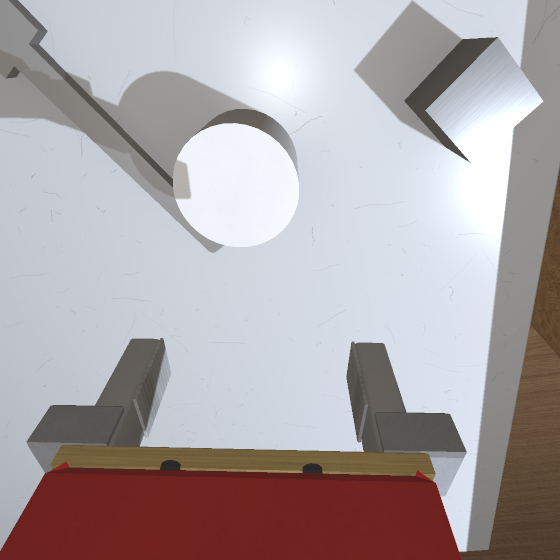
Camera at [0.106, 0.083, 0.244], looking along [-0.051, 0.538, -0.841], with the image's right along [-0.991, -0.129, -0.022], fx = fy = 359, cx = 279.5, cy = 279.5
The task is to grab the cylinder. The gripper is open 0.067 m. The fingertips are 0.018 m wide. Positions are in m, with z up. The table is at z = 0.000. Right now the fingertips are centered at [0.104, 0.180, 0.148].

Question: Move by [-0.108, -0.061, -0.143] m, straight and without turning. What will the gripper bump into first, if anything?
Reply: Nothing

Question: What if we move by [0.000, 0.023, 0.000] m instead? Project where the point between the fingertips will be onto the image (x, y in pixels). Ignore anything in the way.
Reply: [252, 399]

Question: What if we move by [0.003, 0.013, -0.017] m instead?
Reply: [250, 349]

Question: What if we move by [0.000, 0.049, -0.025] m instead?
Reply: [252, 390]

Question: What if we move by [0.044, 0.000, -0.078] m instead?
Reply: [188, 245]
